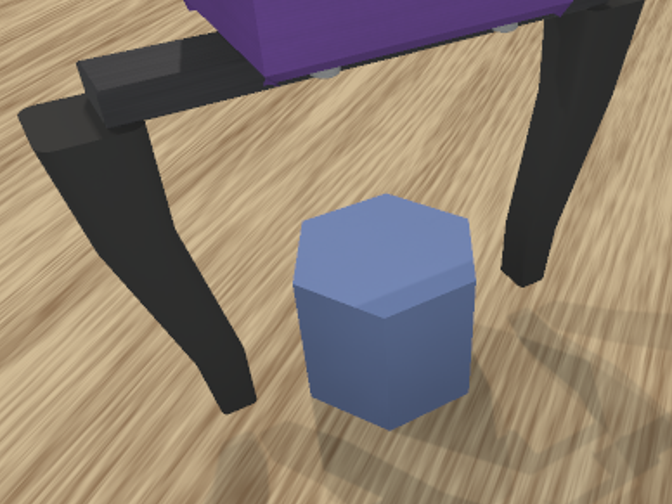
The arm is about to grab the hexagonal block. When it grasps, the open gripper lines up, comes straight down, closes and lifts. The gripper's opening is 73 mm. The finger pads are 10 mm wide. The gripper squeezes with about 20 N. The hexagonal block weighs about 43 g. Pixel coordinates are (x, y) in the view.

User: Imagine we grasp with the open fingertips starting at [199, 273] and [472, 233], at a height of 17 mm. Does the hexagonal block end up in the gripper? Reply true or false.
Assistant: false
